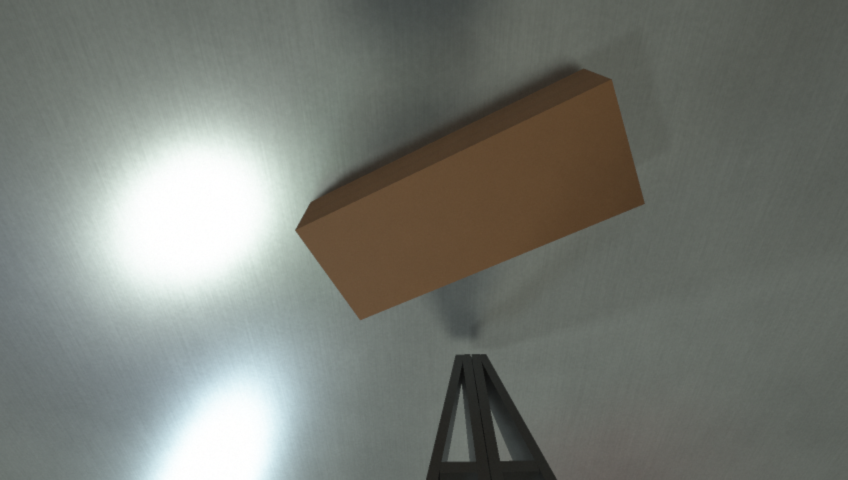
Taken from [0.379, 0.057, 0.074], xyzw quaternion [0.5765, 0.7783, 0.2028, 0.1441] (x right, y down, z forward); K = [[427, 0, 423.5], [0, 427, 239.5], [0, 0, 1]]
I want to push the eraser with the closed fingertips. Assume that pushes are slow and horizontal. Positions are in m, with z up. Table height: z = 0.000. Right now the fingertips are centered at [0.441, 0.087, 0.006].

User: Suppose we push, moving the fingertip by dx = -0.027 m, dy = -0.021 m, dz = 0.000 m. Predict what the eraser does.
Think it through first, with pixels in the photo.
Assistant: The push goes from [470, 365] to [411, 237].
In the photo, it goes mostly up.
The center of mass is at [464, 202].
The push's line passes left of the center of mass.
Pushing up, left of the center of mass, turns it clockwise.
Answer: It slides, and turns clockwise by about 20° (seen from above).

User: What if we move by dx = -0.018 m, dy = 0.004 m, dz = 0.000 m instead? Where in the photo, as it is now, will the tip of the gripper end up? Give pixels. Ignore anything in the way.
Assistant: [518, 304]

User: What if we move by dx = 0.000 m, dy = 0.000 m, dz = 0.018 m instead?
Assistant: [480, 438]
